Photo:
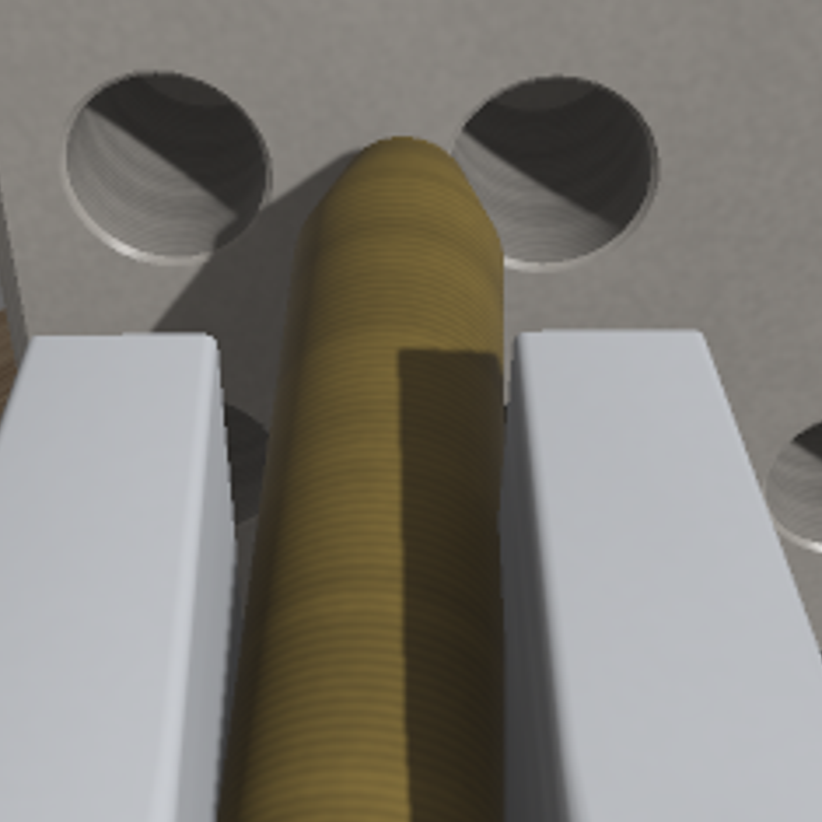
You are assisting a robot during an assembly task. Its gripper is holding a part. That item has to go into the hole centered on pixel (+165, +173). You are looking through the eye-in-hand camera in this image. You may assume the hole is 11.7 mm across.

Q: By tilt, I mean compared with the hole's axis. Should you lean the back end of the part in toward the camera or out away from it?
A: toward
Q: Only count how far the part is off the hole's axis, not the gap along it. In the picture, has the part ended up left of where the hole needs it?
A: No
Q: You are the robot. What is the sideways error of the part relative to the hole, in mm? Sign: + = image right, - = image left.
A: +13.6 mm
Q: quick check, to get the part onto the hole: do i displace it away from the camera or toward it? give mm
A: away from the camera, 2.8 mm
